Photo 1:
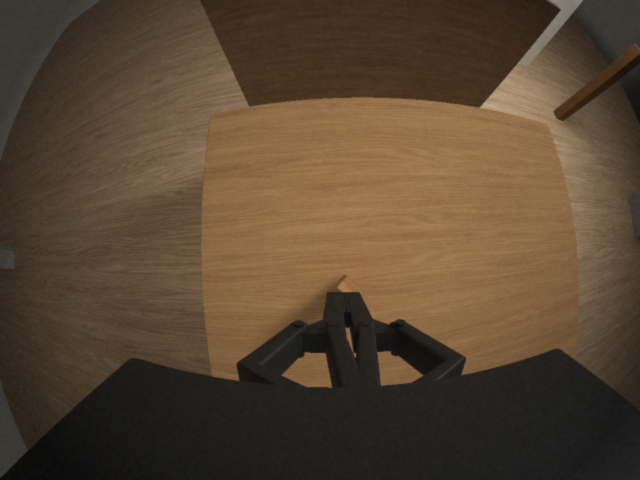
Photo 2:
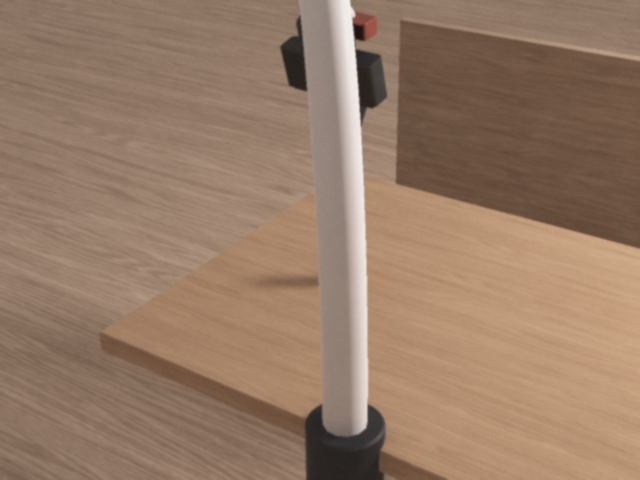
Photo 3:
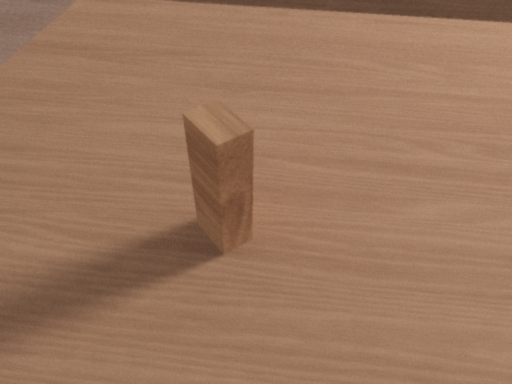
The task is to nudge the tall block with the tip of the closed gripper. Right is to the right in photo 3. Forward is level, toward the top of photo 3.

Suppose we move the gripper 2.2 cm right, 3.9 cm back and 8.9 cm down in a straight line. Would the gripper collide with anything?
No
